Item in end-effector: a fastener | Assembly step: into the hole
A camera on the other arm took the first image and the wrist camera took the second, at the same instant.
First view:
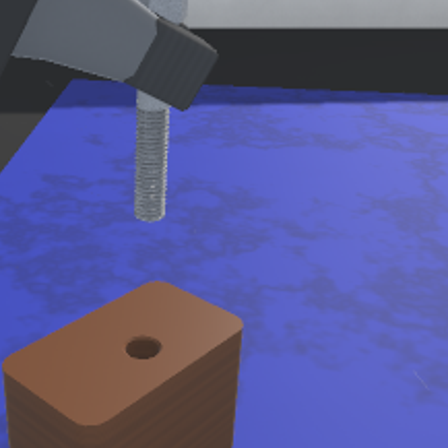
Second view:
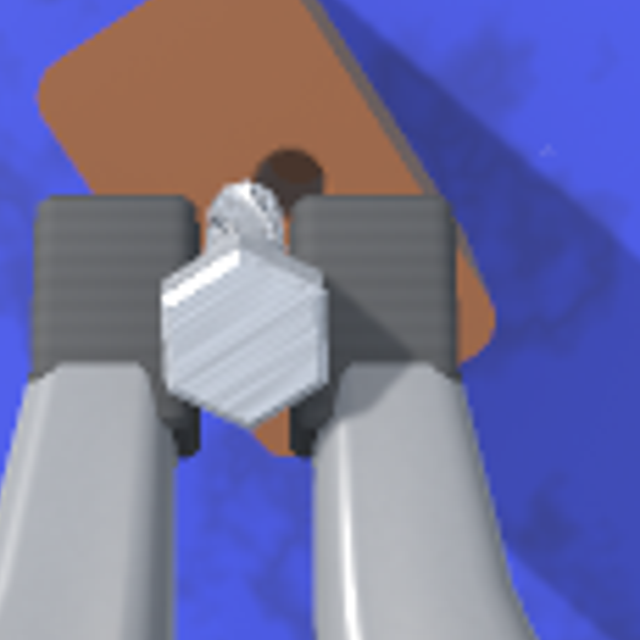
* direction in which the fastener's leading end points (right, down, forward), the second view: [0.00, -0.22, 0.97]
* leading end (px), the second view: (244, 216)
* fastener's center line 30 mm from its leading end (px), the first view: (154, 59)
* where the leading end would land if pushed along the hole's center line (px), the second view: (262, 169)
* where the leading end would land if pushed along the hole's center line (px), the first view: (147, 338)
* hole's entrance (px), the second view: (290, 187)
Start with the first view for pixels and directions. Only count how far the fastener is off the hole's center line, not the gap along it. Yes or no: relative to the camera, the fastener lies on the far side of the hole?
Yes
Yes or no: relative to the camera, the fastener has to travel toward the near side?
Yes
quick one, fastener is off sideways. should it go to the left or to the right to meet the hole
to the left
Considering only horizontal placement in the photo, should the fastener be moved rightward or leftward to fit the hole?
It should be moved leftward.
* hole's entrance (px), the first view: (142, 347)
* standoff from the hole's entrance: 28 mm
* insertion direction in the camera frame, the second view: [0.06, -0.22, 0.97]
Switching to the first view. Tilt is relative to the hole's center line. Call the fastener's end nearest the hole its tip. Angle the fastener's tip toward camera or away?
toward
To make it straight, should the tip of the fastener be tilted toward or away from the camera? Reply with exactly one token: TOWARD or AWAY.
TOWARD
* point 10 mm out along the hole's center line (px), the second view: (287, 203)
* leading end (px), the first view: (149, 214)
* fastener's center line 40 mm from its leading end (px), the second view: (244, 331)
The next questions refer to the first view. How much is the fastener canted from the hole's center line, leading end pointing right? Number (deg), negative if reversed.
-1
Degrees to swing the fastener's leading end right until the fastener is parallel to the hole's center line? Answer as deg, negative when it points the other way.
1
